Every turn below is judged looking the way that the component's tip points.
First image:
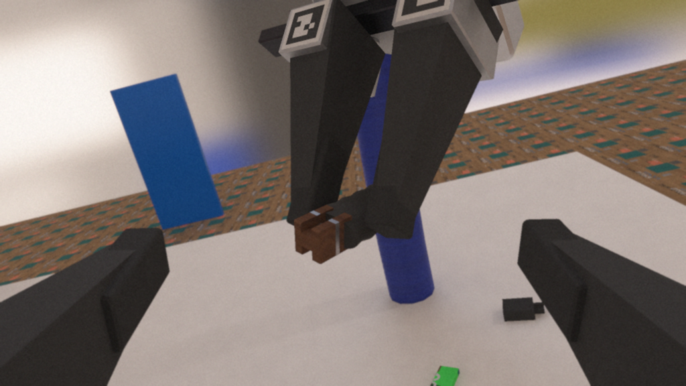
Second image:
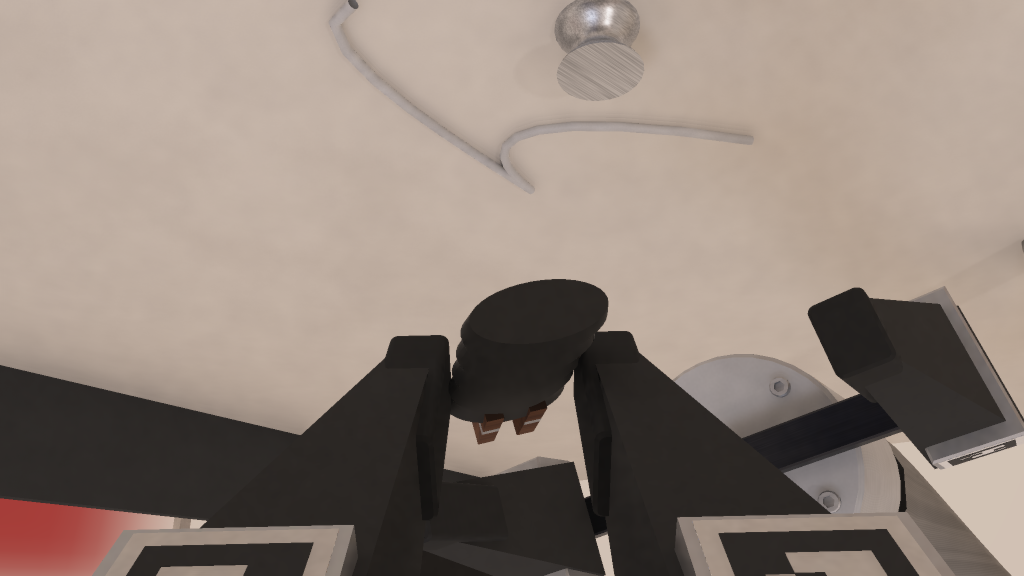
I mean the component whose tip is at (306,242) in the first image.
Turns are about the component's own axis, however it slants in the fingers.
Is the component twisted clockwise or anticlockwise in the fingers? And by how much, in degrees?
14.9° anticlockwise
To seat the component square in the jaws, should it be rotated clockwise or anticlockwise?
Clockwise
